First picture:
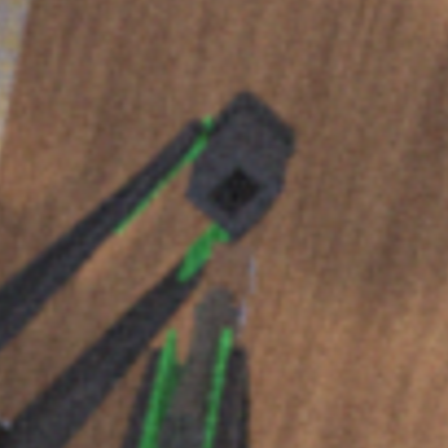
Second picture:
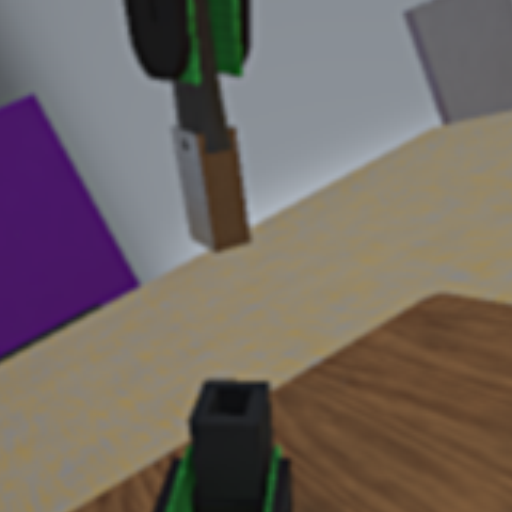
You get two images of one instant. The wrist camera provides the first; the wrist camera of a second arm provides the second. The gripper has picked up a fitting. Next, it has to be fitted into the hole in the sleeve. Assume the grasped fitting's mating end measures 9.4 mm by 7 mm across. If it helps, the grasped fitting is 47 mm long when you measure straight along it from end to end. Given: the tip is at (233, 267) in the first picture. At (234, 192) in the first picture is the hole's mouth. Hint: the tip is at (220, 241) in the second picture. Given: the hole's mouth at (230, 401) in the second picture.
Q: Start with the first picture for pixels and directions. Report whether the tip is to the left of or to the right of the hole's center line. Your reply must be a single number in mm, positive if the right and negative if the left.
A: 2.2
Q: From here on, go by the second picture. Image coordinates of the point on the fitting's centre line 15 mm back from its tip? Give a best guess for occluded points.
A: (206, 153)
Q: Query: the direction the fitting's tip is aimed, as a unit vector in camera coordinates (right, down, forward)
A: [0.06, 0.85, 0.52]
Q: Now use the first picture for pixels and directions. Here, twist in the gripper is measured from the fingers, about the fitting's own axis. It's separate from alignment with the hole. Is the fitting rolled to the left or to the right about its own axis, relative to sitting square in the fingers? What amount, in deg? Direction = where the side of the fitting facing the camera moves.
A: right, 9°
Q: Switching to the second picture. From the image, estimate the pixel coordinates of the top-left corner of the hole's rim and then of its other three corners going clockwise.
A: (216, 387), (253, 388), (245, 415), (206, 414)
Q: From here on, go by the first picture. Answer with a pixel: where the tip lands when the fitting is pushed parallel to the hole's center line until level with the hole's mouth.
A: (248, 181)
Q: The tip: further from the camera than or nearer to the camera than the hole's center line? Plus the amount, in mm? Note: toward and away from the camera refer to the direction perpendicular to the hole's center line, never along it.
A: nearer, 2.9 mm
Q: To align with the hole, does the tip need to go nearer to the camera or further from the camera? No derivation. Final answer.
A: further
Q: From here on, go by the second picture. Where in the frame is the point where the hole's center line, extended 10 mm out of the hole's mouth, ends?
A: (225, 354)
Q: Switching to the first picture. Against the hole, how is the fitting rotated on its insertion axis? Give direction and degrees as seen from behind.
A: Anticlockwise 38°
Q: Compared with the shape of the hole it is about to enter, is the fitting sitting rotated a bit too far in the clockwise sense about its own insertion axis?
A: No
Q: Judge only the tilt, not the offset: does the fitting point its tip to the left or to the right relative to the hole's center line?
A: right
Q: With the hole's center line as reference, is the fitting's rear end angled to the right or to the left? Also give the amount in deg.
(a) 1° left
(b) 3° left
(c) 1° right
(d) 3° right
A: b
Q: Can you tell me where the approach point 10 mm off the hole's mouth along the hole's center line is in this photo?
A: (229, 218)
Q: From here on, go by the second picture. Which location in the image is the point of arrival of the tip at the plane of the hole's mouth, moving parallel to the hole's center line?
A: (234, 391)
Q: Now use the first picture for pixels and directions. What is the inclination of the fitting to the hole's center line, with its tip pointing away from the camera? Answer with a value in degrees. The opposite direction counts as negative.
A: 2
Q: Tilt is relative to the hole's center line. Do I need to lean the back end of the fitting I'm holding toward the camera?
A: No.
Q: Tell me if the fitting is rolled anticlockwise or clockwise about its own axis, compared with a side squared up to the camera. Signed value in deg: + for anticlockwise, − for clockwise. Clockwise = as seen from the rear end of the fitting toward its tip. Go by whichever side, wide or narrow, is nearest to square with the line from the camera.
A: 9
